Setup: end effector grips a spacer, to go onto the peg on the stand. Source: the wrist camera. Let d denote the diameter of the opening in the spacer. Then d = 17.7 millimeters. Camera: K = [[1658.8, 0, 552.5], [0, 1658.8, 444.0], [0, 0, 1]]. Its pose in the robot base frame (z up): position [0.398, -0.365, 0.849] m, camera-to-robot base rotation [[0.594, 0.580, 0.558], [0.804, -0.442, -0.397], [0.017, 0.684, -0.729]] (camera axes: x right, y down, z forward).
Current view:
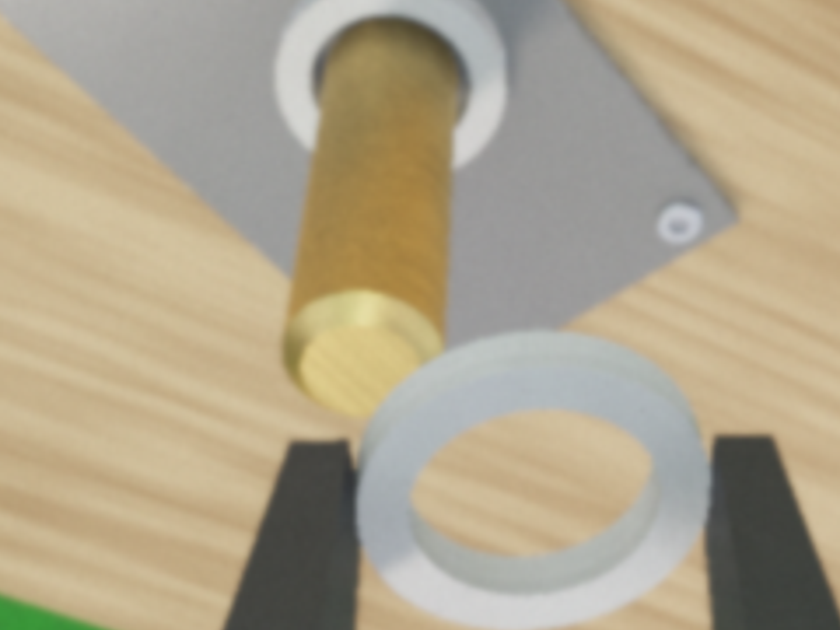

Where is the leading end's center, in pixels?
(529, 468)
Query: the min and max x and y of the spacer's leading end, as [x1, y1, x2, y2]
[355, 329, 700, 589]
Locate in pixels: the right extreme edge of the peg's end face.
(420, 374)
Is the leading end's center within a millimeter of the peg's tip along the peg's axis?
No
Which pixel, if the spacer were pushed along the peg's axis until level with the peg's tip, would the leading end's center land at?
(527, 252)
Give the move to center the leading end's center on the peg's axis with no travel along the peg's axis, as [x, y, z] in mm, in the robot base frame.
[1.5, -19.5, 0.0]
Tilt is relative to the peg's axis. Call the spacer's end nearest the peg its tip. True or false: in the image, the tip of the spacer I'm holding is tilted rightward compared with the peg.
False
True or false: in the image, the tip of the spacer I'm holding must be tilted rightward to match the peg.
True
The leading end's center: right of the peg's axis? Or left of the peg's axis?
Right
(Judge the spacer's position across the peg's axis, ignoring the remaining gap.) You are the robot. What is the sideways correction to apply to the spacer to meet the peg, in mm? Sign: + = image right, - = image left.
-13.6 mm
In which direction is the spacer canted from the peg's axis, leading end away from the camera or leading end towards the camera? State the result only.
Away
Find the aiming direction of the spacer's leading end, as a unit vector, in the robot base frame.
[-0.03, -0.10, -0.99]
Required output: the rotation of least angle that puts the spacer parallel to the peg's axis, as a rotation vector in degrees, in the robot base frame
[6, -2, 0]
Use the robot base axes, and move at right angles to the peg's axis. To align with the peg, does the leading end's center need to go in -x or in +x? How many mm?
+x, 1.5 mm
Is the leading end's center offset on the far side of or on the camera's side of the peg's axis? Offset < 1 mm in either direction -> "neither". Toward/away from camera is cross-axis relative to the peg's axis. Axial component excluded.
Camera's side
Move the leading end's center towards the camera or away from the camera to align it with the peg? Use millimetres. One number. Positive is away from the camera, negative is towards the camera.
14.0
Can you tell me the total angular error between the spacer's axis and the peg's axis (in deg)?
6 degrees
